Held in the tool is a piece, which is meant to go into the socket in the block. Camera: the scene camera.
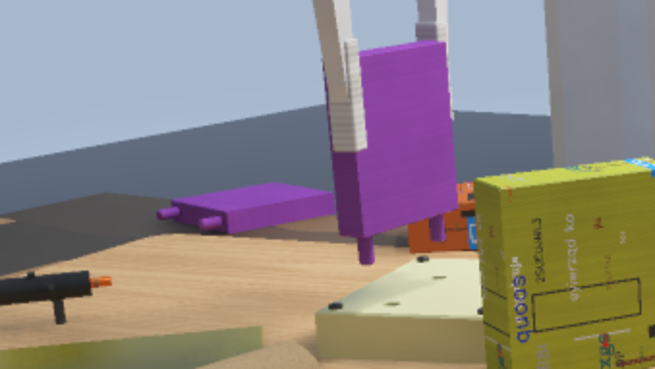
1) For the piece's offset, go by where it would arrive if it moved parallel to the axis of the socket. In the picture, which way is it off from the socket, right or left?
left

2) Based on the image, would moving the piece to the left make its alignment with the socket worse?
Yes

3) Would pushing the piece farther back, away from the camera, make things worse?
No

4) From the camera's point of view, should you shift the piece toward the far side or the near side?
The far side

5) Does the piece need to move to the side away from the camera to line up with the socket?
Yes
